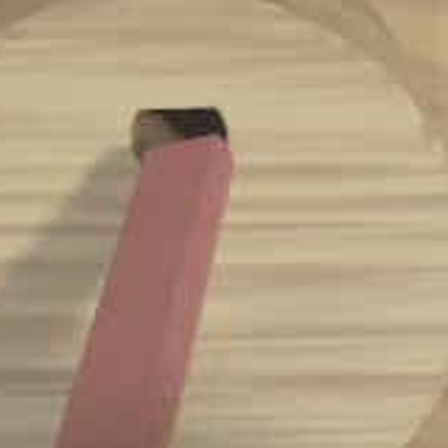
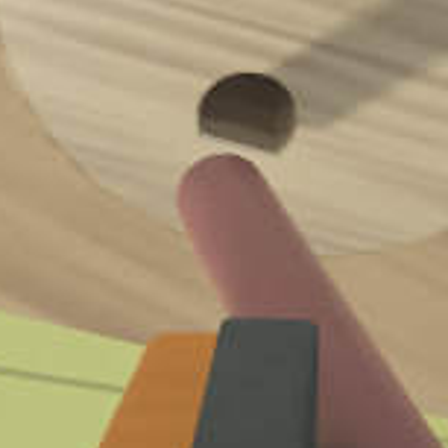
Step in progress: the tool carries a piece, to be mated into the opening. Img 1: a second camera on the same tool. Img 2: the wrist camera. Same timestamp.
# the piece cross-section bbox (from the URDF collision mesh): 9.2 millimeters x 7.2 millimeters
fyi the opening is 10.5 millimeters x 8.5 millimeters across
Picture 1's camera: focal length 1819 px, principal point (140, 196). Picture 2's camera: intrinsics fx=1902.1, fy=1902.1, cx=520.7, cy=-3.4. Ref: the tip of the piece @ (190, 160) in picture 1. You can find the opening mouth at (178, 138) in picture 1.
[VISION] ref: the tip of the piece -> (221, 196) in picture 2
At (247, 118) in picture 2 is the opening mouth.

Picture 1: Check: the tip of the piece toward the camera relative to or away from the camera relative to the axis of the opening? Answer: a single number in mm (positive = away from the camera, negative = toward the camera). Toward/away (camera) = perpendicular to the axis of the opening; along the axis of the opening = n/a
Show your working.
Picture 1: tip at (190, 160), opening at (178, 138)
Picture 2: tip at (221, 196), opening at (247, 118)
Let g be the gap along the axis, d the offset away from picture 1's camera, and s the offset to the right in picture 1
s ≈ 1.3 mm
In picture 1 it looks 2.1 mm out along the axis: 0.31 g + 0.95 d - 0.01 s = 2.1
In picture 2 it looks 7.9 mm out along the axis: 0.42 g - 0.86 d - 0.29 s = 7.9
Solving: g = 14.5 mm, d = -2.5 mm
Answer: -2.5
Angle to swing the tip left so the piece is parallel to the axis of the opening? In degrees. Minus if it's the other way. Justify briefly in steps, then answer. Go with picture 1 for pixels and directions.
Tip at (190, 160)
30 mm back along its center line: (141, 343)
If it were straight, that would be at (183, 271)
The difference has a component of 37.3 px left
At about 11.54 px/mm, that's 37.3 / 11.54 = 3.2 mm
Its back end leans asin(3.2 / 30) = 6° that way, so its tip points right
Answer: 6
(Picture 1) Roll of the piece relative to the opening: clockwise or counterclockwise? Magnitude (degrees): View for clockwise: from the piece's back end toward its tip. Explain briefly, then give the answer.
Across its tip, its midline runs from (152, 168) to (227, 152)
Matched to the opening, that would run from (150, 159) to (229, 161)
So it's rolled about 16° counterclockwise
Answer: Counterclockwise, 16°
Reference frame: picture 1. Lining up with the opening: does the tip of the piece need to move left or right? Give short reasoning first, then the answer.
Tip at (190, 160), opening at (178, 138)
Gap along the axis ≈ 14.6 mm
Pushed straight in, it lands at (192, 118)
Its miss has a component of 12.3 px right
Scale that way ≈ 9.18 px/mm
Offset = 12.3 / 9.18 = 1.3 mm
Answer: Left
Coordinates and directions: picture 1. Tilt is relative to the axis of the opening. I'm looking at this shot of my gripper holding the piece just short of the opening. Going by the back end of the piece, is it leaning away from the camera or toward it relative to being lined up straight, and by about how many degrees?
Away from the camera, 15°
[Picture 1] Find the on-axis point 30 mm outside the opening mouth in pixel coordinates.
(170, 236)
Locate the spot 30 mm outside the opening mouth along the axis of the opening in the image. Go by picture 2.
(237, 255)
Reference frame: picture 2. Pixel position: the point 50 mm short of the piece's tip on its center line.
(323, 377)
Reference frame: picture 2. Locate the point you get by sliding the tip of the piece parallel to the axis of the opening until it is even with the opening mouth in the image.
(227, 133)
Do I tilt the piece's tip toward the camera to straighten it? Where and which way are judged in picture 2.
Yes.
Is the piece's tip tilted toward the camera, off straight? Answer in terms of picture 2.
No.
